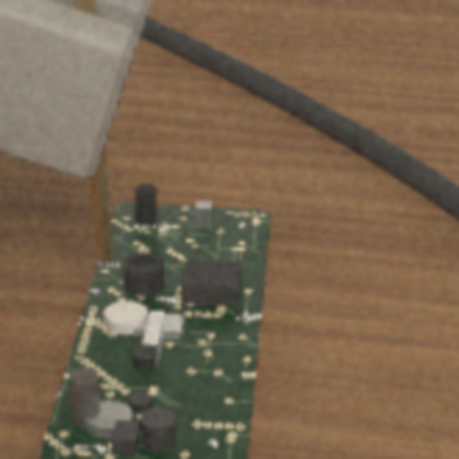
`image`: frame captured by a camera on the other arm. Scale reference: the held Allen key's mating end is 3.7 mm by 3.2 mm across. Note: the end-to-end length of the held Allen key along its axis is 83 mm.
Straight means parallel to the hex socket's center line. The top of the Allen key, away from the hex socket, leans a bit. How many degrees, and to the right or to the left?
2° to the left
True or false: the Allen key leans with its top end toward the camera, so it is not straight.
True
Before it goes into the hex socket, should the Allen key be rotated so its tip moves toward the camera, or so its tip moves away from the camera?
It should be rotated so its tip moves toward the camera.
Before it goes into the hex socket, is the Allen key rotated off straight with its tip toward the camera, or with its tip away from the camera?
It's rotated with its tip away from the camera.
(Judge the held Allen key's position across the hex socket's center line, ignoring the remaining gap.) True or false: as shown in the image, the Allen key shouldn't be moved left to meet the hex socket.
True
